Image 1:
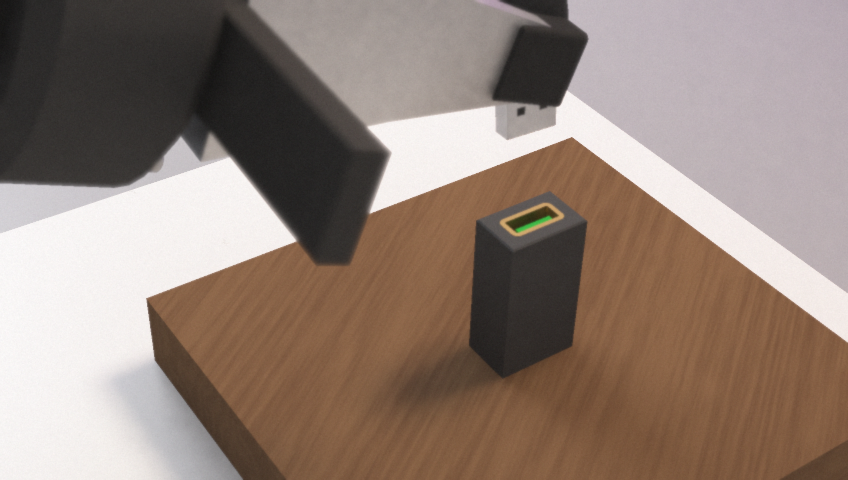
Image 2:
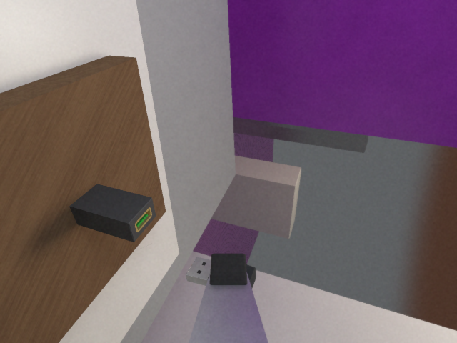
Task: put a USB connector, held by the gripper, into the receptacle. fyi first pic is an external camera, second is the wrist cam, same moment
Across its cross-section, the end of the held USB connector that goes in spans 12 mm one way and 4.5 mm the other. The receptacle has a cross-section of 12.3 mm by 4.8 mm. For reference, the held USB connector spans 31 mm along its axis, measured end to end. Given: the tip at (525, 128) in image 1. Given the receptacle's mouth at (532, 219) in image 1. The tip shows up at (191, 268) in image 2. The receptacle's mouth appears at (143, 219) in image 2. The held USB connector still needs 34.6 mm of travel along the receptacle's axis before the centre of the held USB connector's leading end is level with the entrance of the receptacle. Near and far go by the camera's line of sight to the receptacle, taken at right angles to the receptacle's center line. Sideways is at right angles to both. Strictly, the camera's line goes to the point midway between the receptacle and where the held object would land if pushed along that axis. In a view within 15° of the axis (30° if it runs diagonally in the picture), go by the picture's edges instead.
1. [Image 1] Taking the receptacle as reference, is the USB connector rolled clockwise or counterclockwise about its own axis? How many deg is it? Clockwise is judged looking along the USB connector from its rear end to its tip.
Clockwise, 4 deg
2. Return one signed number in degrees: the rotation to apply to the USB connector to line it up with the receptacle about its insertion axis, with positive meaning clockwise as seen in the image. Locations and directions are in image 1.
-4
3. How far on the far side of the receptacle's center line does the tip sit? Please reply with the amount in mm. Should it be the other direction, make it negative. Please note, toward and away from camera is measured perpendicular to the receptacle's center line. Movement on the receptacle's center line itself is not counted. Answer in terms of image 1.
-16.0
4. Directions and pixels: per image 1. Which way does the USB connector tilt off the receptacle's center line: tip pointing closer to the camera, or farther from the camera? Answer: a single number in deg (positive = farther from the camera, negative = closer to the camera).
-5
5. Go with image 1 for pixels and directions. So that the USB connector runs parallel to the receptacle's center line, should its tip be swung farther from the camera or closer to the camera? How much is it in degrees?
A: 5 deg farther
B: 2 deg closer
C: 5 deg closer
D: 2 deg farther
A
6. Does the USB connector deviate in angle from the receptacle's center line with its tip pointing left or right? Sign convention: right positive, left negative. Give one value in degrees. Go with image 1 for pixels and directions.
4
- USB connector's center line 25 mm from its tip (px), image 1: (527, 13)
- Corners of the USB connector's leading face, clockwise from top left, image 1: (494, 132), (544, 117), (556, 125), (506, 141)
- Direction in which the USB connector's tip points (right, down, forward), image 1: [0.03, 0.84, 0.54]
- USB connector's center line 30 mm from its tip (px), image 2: (250, 282)
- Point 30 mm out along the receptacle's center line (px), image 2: (193, 233)
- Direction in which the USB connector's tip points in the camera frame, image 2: [-0.93, -0.10, 0.36]
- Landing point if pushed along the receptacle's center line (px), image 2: (133, 249)
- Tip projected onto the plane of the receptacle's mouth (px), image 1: (514, 262)
